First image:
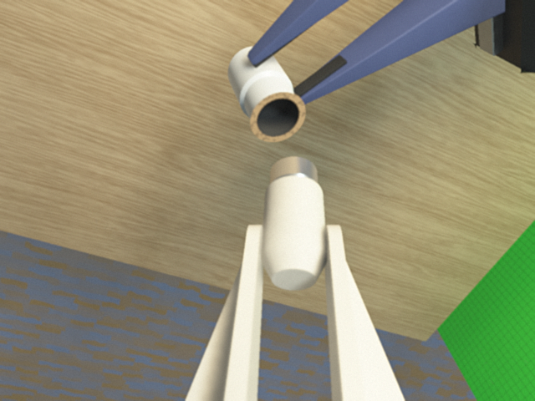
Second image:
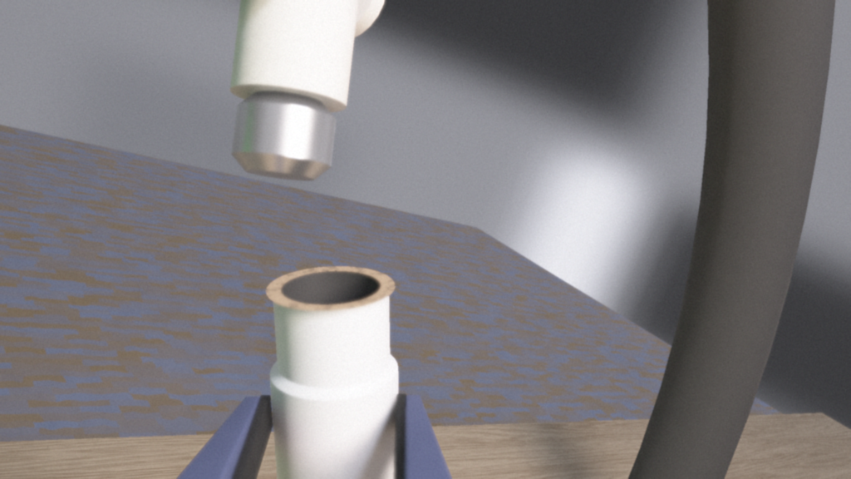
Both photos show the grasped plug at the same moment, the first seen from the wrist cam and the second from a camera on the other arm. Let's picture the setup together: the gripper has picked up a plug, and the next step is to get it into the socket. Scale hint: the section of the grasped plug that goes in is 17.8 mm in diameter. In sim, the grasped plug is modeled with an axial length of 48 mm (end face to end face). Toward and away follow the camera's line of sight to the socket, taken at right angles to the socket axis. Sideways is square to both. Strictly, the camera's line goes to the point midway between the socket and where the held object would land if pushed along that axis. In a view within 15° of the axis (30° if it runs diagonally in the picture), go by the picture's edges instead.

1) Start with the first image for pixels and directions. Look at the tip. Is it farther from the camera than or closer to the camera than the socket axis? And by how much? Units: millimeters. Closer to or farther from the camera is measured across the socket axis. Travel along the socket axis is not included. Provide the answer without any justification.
10 mm farther
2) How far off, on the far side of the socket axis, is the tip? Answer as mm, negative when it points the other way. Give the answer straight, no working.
+10
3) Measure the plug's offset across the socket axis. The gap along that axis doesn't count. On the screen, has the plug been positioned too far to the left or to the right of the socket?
It has been positioned too far to the left.
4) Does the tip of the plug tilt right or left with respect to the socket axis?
right
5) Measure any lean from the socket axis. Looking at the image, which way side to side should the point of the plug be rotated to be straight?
Left
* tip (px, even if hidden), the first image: (293, 168)
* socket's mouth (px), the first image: (278, 118)
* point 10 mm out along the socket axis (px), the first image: (286, 132)
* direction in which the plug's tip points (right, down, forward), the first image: [0.04, -0.76, 0.65]
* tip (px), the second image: (280, 175)
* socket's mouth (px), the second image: (331, 287)
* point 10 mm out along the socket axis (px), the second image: (329, 234)
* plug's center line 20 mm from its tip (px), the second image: (292, 66)
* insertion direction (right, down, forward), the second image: [0.00, 0.96, 0.28]
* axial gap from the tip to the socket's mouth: 20 mm
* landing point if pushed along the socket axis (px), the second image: (286, 278)
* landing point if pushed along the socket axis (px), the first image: (278, 138)
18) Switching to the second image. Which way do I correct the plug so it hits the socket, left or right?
right
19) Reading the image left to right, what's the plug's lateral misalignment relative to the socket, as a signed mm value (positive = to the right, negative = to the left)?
-8 mm
